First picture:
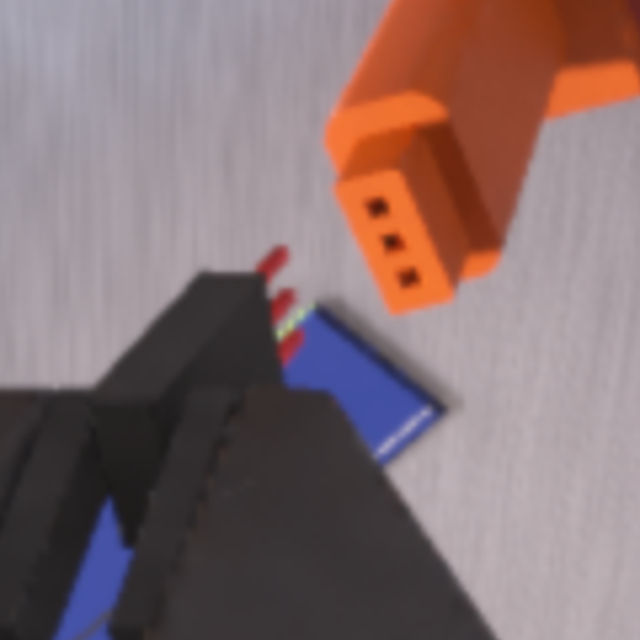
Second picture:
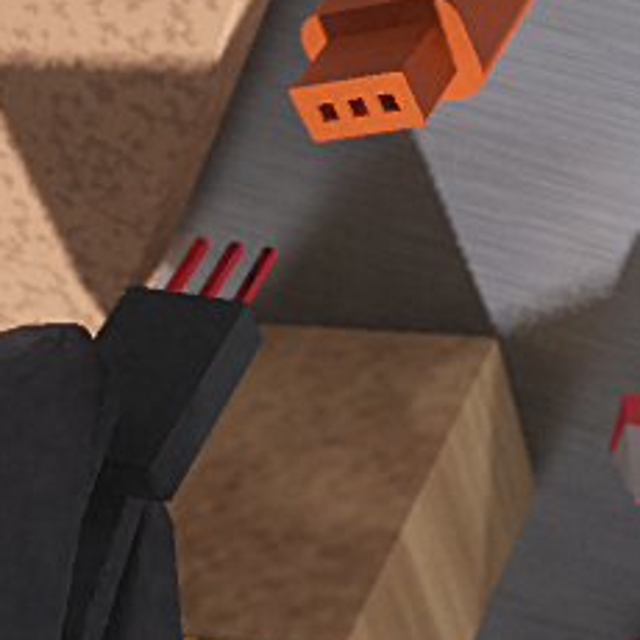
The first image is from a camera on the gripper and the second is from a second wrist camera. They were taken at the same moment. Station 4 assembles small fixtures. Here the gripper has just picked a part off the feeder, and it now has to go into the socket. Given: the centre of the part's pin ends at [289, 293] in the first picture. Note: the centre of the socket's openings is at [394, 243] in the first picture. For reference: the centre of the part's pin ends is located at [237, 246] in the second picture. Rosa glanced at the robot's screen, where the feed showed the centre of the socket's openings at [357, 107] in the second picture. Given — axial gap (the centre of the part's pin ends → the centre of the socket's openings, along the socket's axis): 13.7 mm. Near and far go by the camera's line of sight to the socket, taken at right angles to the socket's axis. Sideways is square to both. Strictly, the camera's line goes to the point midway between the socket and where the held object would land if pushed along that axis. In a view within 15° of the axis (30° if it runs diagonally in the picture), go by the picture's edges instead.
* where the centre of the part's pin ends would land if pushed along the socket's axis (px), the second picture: [315, 135]
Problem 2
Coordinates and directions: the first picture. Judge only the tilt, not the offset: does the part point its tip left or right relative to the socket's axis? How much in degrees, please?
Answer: 7° right
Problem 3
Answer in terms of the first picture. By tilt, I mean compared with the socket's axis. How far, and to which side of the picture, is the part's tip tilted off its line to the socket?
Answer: 7° to the right
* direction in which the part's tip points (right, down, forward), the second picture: [0.26, -0.78, 0.57]
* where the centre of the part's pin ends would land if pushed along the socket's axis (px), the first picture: [340, 188]
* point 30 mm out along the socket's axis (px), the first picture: [283, 513]
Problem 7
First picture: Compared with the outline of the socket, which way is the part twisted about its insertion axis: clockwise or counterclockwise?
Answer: It's twisted clockwise.
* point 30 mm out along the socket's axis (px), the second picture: [168, 380]
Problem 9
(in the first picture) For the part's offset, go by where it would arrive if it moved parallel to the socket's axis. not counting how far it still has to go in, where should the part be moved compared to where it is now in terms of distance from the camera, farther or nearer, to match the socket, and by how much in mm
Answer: farther, 2.0 mm
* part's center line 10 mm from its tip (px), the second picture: [171, 353]
